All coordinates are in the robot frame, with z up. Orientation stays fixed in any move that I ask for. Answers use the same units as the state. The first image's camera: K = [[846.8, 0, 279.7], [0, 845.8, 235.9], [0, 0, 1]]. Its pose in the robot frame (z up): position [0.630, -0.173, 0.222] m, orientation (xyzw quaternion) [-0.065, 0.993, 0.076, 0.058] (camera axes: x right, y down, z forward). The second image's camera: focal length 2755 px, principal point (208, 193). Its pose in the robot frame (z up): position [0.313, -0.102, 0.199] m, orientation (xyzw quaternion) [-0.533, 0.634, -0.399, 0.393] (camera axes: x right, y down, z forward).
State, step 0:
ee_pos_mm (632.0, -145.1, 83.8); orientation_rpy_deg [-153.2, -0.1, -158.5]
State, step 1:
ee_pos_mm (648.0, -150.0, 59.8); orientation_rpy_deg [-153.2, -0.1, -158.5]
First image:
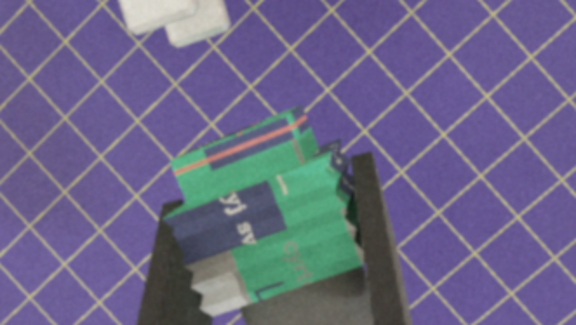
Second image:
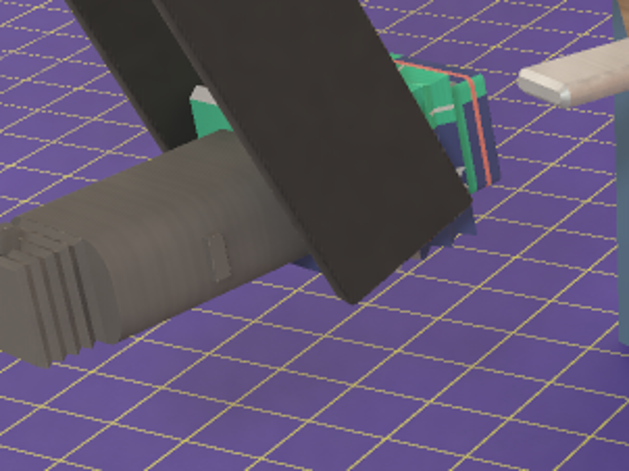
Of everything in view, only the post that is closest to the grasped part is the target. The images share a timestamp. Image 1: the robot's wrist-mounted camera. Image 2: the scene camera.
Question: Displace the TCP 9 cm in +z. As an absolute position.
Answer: (648.0, -150.0, 149.8)

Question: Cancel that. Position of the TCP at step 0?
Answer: (632.0, -145.1, 83.8)

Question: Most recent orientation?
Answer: [-153.2, -0.1, -158.5]
